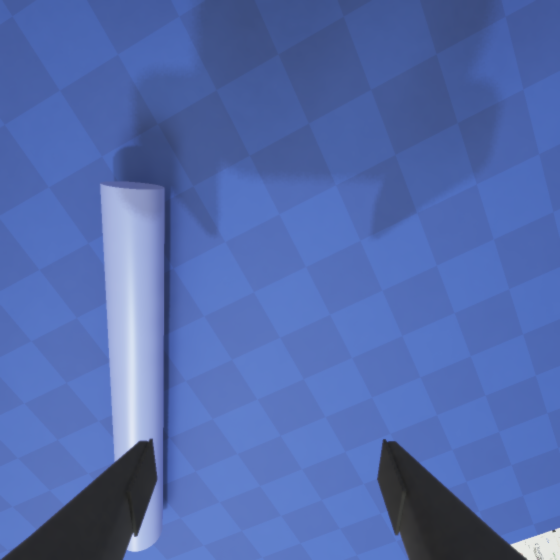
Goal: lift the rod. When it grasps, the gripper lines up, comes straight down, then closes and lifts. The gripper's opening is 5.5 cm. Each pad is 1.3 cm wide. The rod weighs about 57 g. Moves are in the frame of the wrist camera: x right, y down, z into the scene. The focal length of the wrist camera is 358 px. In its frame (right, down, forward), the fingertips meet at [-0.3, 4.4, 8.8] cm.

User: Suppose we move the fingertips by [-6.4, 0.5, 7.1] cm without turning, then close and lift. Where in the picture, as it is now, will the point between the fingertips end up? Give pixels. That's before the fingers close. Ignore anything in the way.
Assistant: [129, 390]

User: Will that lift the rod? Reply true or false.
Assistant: true

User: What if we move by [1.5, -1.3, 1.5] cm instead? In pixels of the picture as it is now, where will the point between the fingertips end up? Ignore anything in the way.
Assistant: [322, 386]

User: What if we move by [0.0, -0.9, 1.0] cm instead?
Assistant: [269, 407]
